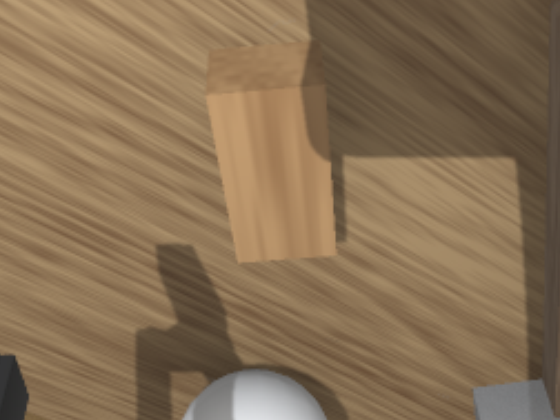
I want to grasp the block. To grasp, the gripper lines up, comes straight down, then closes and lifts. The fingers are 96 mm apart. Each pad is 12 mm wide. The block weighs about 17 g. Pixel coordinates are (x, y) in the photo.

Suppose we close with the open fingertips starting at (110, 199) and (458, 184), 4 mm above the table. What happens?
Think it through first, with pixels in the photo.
Way in: clear.
The fingers overlap it by 14 mm from their tips.
Width at the pads: 26 mm
Once gripped, the pads press on it head-on.
Weight: about 17 g
Center of mass: (276, 158), 17 mm horizontally from the middle of where it's gripped
The pads can hold that.
Answer: It's held firmly, and lifts cleanly.
